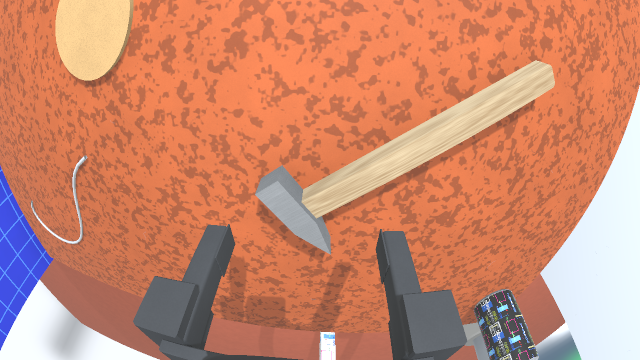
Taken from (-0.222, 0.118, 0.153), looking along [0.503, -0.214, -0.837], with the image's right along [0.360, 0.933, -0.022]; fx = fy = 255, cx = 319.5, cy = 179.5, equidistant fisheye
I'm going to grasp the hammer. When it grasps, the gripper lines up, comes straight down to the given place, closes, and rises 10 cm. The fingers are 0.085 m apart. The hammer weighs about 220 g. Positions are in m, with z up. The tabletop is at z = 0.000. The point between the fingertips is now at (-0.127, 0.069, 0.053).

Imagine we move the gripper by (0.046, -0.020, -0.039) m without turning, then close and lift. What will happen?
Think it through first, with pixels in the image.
Open fingertips: (256, 243) and (359, 247)
Their height above the table: 0.013 m
Way in: clear.
The fingers overlap it by 0.007 m from their tips.
Width at the pads: 0.010 m
Once gripped, the pads press on it about 15° from head-on.
Weight: about 220 g
Center of mass: (315, 199), 0.043 m horizontally from the middle of where it's gripped
The pads can hold that.
Answer: It's held firmly, and lifts cleanly.
